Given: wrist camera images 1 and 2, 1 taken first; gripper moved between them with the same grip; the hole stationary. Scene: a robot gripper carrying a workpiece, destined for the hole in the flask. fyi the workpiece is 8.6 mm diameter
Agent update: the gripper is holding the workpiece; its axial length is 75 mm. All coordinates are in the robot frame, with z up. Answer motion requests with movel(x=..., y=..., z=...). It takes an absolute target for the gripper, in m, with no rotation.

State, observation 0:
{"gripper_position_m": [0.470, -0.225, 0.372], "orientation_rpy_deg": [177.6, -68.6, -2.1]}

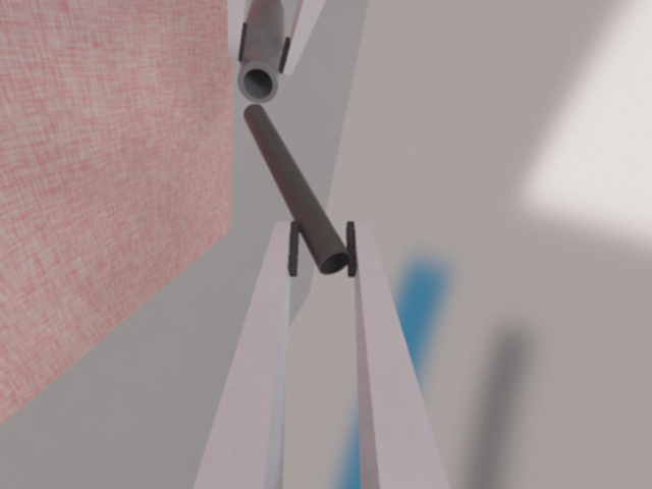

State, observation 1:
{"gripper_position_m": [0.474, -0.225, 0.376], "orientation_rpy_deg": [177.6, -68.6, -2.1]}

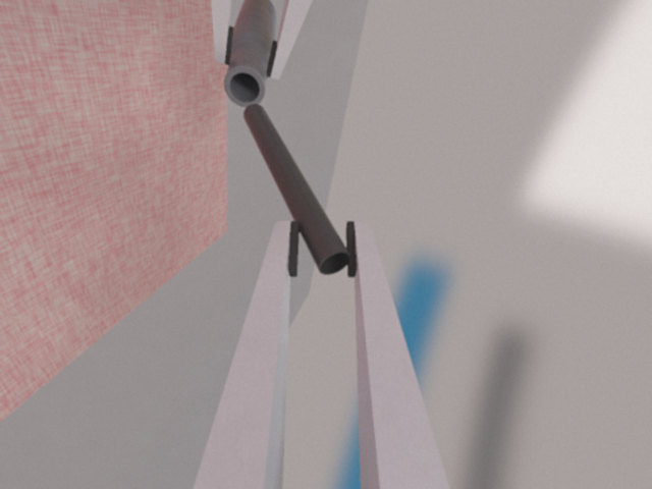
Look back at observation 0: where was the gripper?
[0.470, -0.225, 0.372]
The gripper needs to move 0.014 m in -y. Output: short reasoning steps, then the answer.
Now at [0.474, -0.225, 0.376]
Move by [0.000, -0.014, 0.000]
x: 0.474 + 0.000 = 0.474
y: -0.225 - 0.014 = -0.239
z: 0.376 + 0.000 = 0.376
Answer: movel(x=0.474, y=-0.239, z=0.376)
